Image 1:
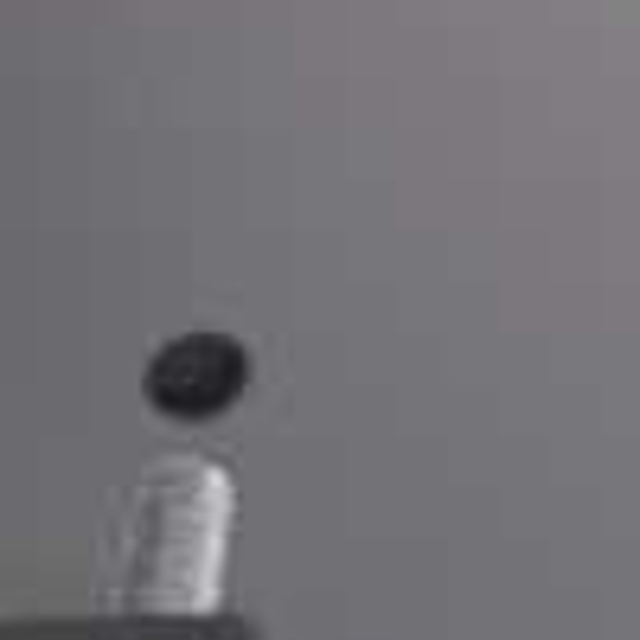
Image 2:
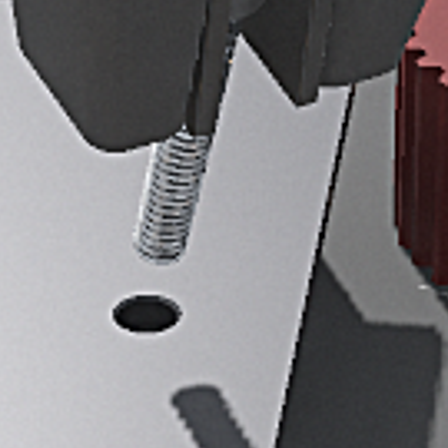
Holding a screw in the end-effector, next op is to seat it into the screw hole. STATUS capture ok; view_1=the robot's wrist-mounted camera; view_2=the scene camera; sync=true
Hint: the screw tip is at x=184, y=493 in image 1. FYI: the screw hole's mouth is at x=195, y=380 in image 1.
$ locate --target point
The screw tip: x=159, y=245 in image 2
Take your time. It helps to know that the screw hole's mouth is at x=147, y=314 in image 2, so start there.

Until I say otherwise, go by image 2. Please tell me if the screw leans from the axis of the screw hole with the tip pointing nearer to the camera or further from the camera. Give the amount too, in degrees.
further, 20 degrees

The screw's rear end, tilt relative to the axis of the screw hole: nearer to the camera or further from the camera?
nearer

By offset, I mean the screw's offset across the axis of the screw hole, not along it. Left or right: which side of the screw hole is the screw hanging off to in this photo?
right

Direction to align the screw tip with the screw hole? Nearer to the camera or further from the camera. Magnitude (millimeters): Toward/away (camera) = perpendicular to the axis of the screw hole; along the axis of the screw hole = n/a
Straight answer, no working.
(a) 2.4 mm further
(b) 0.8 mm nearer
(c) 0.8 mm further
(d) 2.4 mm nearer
a
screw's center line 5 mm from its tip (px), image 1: x=171, y=570
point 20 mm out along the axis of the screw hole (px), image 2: x=138, y=71
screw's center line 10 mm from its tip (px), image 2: x=179, y=156
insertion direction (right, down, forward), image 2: [-0.01, 0.72, 0.70]
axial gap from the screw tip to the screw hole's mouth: 7.4 mm
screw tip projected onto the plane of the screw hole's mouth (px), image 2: x=162, y=332
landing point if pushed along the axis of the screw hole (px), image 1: x=136, y=388
